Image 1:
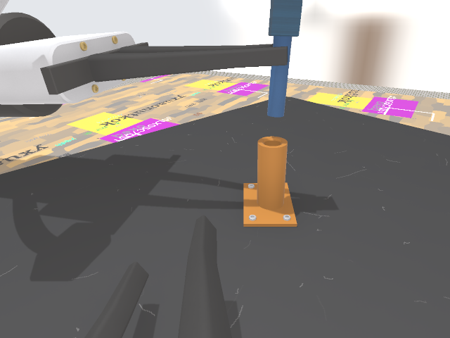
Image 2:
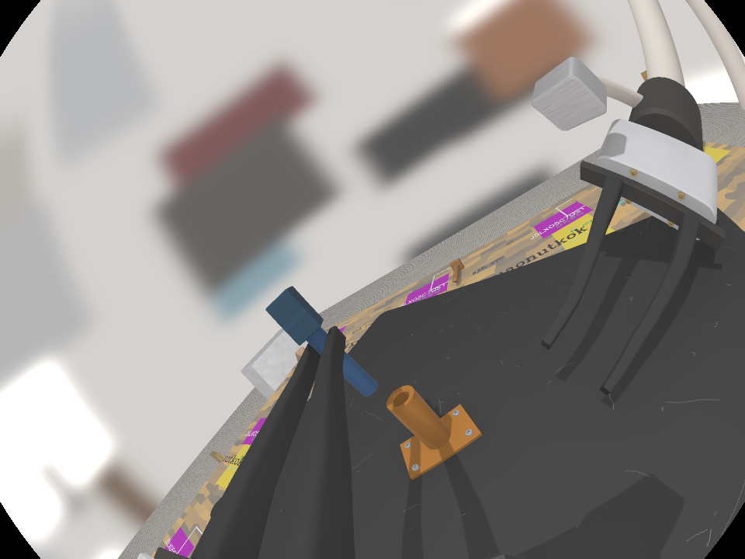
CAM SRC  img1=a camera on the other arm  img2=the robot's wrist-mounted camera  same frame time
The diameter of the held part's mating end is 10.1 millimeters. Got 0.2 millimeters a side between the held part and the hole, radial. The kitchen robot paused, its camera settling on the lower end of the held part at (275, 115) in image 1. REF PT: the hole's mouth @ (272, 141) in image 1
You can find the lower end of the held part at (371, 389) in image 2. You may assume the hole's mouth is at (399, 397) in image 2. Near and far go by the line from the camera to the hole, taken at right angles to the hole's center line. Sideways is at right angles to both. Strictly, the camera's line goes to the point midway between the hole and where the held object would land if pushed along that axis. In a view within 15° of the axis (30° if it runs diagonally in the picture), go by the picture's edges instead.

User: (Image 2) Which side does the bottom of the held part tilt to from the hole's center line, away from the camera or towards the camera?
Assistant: Towards
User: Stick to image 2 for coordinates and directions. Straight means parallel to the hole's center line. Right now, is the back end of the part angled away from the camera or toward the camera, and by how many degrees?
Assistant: Away from the camera, 5 degrees
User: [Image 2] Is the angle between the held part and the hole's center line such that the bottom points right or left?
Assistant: Right
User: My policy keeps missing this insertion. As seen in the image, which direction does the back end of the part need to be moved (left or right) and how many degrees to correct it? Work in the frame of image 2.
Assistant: Right, 4 degrees
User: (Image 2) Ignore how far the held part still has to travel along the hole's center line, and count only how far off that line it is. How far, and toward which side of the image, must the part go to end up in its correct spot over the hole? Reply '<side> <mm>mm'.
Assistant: right 8.5mm
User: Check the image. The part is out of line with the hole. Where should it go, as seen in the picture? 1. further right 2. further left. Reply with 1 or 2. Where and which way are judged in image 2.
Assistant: 1
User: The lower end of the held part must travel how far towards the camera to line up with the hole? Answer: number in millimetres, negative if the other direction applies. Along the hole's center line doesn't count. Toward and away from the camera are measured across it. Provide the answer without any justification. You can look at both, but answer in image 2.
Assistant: 4.2
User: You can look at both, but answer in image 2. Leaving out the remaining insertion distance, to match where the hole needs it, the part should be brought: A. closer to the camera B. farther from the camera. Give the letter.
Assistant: A
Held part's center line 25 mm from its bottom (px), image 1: (279, 72)
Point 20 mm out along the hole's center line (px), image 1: (273, 109)
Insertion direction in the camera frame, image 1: [0.04, 0.88, 0.48]
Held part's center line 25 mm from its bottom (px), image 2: (338, 358)
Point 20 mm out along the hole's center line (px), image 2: (378, 373)
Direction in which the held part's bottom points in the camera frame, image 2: [0.66, 0.74, 0.13]
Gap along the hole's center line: 13.5 mm
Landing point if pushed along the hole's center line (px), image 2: (385, 404)
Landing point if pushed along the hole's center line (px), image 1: (274, 136)
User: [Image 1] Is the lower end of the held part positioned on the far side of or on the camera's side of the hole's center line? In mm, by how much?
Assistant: 9.4 mm to the far side
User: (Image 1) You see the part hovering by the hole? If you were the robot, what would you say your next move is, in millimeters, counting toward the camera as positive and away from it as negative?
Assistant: +9.4 mm
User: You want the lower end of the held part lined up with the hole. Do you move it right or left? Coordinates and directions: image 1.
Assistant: Left
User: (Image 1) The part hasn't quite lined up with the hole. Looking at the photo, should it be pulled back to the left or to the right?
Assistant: It should be pulled back to the left.
